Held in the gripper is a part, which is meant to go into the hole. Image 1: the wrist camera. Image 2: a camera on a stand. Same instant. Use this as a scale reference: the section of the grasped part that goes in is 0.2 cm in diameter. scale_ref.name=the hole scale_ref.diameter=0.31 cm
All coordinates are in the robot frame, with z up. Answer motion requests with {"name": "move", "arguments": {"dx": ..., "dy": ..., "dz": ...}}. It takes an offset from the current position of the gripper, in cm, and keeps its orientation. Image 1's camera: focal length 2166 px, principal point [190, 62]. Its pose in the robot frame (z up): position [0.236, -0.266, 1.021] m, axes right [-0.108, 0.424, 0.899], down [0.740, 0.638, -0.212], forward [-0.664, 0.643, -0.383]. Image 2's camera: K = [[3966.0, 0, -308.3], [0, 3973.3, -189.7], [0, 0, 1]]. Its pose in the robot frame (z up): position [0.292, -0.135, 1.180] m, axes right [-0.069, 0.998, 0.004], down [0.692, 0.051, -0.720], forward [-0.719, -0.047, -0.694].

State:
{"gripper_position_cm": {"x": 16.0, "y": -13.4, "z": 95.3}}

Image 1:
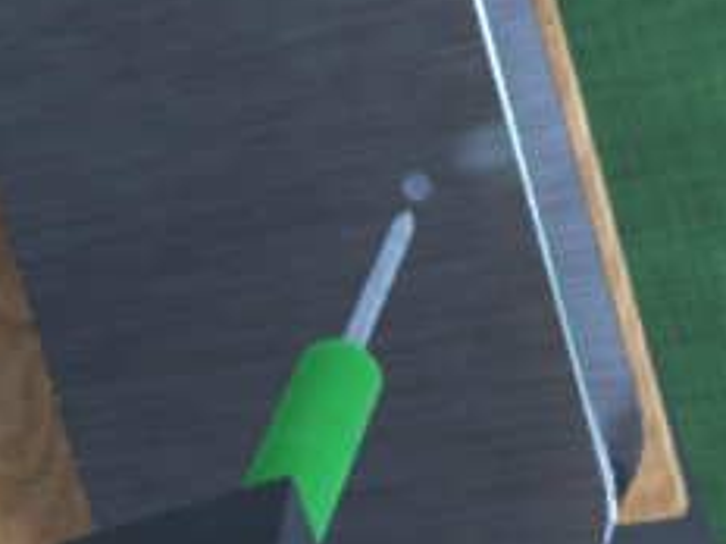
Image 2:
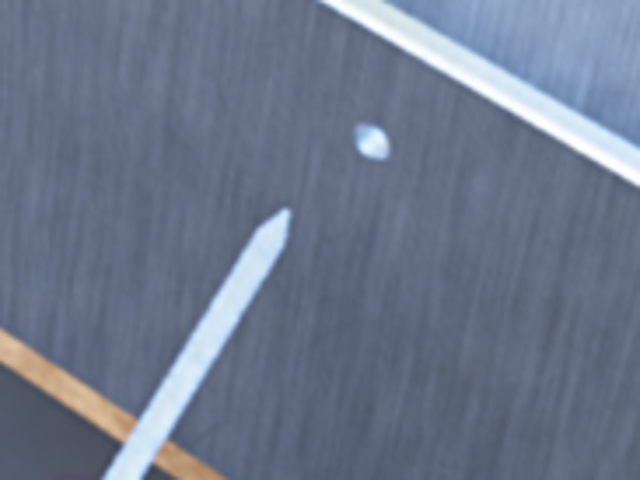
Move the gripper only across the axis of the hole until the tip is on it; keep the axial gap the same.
{"name": "move", "arguments": {"dx": 0.0, "dy": 0.0, "dz": -0.2}}
